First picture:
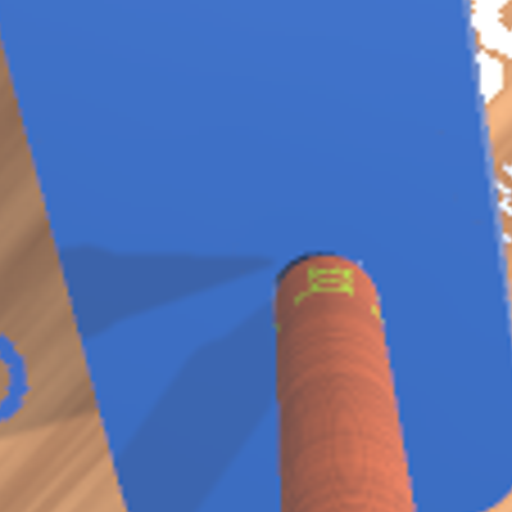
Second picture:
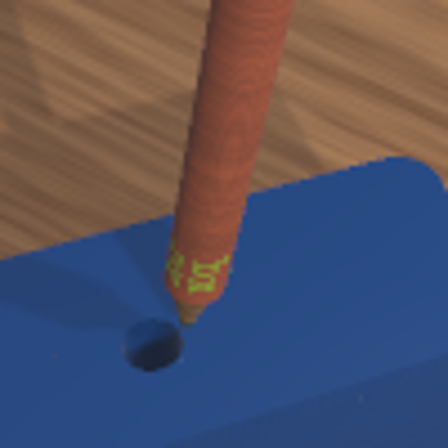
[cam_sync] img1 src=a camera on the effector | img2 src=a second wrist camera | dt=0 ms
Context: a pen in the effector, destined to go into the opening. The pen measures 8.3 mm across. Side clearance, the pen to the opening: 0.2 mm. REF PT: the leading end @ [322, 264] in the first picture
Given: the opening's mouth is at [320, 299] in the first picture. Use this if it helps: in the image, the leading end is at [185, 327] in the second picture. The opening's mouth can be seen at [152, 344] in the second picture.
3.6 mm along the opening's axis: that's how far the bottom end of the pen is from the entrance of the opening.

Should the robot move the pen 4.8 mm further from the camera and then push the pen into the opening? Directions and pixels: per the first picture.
Not yet. Swing the pen's back end 2° to the left and 9° further from the camera, pivoting on its leading end. Then make that move, and push it straight in.
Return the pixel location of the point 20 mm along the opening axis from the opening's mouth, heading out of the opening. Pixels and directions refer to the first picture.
[315, 404]
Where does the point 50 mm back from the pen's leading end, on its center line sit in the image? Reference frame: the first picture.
[342, 466]
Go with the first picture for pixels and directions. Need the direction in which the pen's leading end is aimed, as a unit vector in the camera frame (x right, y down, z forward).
[-0.05, -0.47, 0.88]
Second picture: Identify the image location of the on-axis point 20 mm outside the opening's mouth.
[140, 263]
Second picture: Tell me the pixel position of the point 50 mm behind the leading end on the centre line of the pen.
[232, 97]
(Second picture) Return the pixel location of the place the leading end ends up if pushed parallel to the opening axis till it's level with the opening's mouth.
[186, 341]
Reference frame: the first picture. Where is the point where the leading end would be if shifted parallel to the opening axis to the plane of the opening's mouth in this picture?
[323, 247]
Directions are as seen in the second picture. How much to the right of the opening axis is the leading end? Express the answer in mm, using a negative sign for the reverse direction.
+4.8
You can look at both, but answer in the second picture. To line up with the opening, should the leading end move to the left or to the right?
Left
